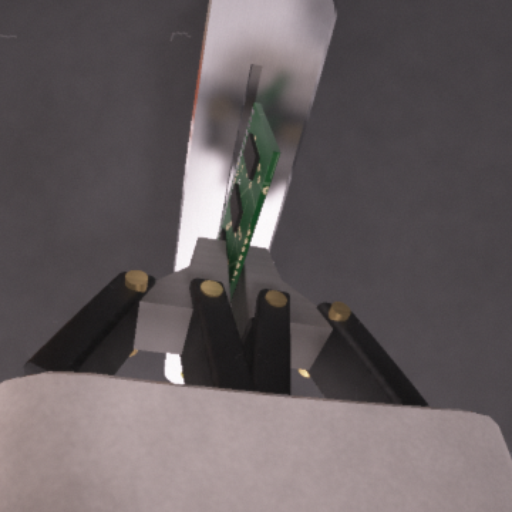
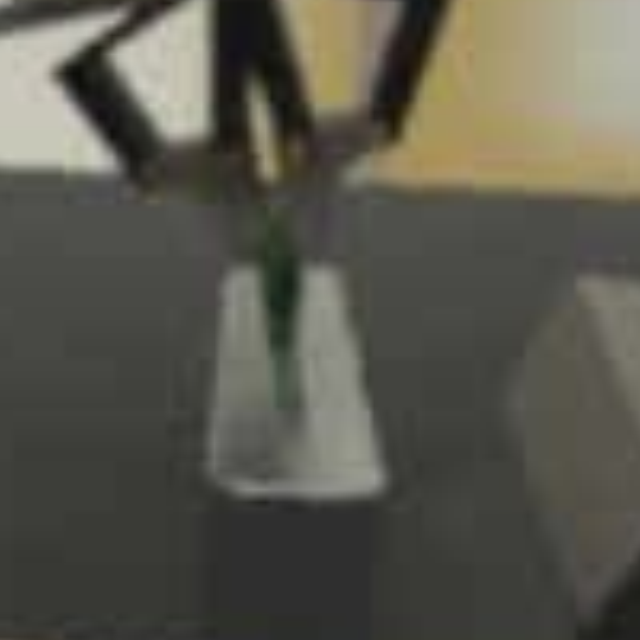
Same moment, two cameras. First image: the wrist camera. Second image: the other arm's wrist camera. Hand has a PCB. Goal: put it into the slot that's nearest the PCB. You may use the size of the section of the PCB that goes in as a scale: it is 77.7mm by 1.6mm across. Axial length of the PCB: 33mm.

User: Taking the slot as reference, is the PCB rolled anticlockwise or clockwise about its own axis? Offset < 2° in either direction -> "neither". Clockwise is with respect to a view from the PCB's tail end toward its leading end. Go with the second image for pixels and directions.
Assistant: Clockwise

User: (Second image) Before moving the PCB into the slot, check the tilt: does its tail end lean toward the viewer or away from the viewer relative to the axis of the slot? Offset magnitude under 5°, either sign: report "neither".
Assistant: neither

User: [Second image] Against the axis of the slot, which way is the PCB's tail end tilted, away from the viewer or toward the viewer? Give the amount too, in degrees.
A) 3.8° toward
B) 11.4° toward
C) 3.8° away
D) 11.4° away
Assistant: A

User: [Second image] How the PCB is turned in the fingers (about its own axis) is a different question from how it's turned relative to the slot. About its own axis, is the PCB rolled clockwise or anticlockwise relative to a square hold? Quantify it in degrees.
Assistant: 0.0°

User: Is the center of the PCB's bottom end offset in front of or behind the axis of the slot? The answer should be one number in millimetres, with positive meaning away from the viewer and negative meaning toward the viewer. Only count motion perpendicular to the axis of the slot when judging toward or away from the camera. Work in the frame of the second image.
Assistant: 8.8

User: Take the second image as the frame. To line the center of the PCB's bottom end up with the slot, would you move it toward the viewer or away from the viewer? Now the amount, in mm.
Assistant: Toward, 8.8 mm

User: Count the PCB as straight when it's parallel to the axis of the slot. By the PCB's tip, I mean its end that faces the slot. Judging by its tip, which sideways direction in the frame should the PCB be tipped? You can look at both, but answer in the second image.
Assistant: Left

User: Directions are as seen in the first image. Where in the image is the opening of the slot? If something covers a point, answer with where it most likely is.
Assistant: (230, 194)

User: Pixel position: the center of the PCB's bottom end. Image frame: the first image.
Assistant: (222, 226)

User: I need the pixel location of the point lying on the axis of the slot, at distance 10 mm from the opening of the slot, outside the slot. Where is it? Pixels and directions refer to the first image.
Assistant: (224, 213)

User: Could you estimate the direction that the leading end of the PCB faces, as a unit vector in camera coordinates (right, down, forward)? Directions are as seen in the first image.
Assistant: [-0.03, -0.74, 0.67]

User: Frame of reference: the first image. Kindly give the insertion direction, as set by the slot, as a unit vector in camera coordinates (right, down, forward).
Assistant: [0.18, -0.74, 0.64]

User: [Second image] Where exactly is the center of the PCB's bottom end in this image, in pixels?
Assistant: (295, 344)

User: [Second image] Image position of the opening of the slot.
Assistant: (293, 374)

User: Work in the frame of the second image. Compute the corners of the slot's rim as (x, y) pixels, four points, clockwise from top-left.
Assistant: (284, 325), (296, 326), (305, 437), (290, 436)

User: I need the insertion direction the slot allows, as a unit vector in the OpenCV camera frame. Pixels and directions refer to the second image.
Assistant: [0.00, 0.92, 0.39]

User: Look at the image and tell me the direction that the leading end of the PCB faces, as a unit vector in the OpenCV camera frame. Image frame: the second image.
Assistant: [0.21, 0.89, 0.41]

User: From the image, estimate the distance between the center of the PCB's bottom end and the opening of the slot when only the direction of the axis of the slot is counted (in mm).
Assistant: 4.1 mm

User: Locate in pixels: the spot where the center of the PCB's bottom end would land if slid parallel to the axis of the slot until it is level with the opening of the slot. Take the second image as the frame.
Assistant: (294, 362)

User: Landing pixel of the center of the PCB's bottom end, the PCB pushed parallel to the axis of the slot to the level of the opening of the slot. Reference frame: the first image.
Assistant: (224, 219)

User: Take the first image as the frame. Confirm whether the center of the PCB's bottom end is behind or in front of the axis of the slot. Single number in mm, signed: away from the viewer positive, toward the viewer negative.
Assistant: 8.8
